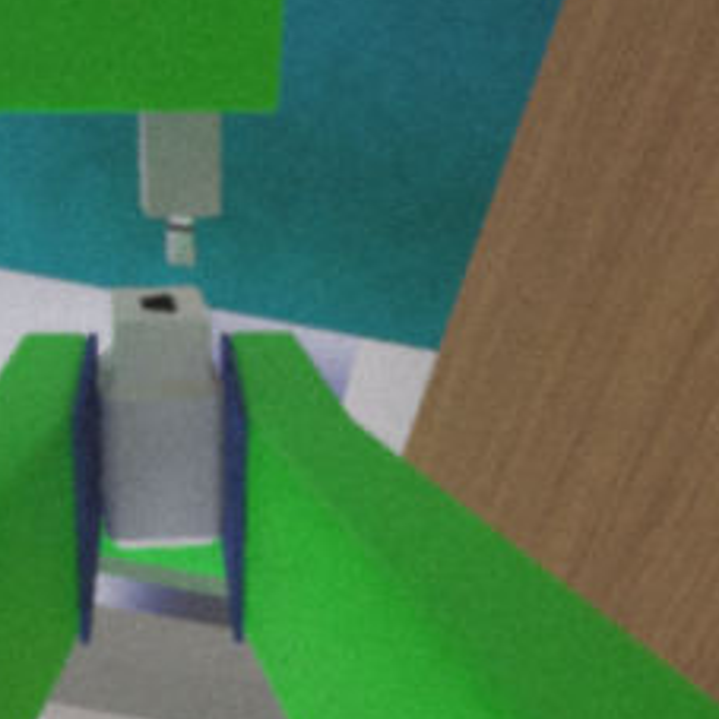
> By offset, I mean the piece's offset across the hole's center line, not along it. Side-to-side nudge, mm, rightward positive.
-2 mm

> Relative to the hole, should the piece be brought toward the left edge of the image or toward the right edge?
It should be brought toward the left edge.

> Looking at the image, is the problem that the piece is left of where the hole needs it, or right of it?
It's right of it.
